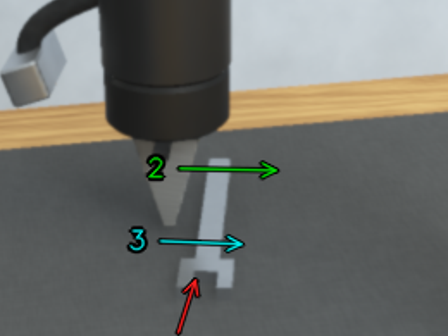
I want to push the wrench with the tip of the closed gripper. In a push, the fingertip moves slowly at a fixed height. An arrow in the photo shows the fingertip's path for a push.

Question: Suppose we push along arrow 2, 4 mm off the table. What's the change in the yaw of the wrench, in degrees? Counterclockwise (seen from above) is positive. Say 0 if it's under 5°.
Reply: -24
